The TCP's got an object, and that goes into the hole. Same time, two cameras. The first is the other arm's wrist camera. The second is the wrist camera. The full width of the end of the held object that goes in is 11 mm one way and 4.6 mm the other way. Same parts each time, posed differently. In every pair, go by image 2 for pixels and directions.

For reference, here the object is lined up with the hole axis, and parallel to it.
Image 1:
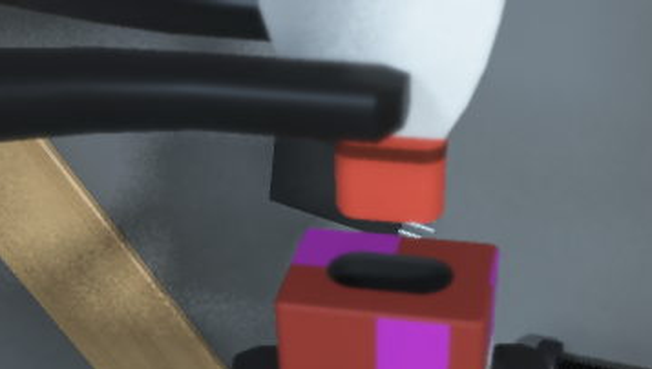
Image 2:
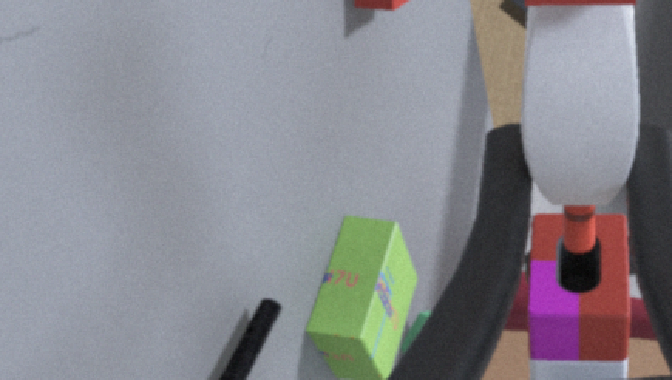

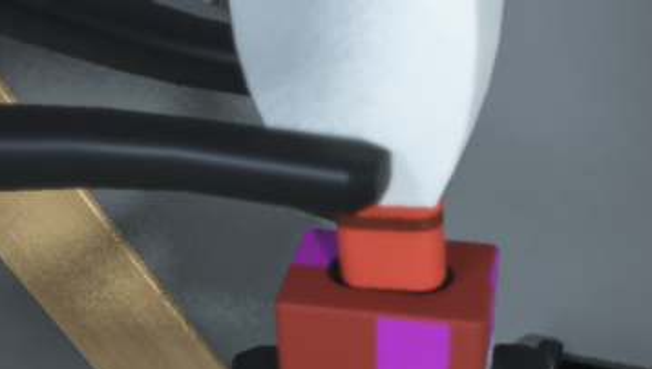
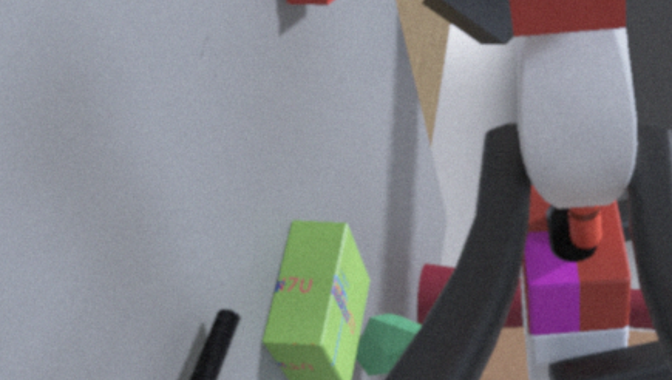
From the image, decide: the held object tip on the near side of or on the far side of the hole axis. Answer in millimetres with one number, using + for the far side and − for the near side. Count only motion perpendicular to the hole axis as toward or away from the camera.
1.0

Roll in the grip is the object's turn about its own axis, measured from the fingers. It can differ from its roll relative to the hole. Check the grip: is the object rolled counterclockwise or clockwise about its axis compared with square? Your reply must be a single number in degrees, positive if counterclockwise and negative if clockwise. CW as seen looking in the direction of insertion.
2.9

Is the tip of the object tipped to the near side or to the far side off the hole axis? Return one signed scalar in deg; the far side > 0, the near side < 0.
5.4

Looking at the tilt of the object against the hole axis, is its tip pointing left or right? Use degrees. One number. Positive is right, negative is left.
3.3
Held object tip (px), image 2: [585, 221]
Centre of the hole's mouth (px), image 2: [571, 229]

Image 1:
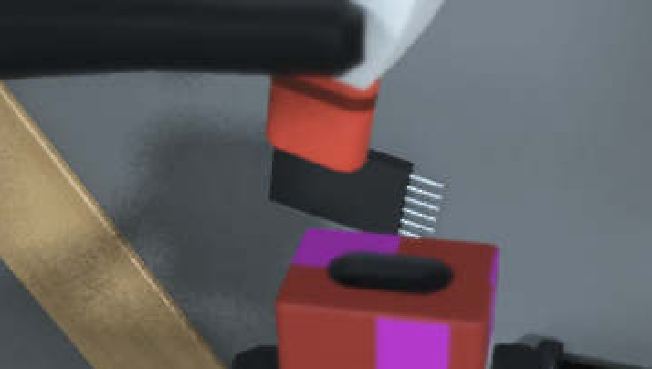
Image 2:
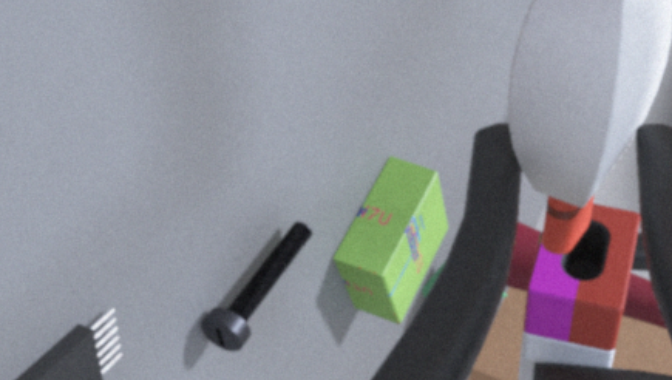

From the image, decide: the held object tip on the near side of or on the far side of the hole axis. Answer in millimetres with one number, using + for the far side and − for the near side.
-8.1

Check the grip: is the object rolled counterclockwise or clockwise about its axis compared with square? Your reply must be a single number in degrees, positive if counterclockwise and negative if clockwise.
-22.9

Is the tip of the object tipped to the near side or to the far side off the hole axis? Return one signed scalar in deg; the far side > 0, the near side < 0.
-9.6

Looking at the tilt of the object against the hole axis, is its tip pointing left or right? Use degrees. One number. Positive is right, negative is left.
-0.9
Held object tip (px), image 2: [565, 233]
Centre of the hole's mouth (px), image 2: [586, 249]
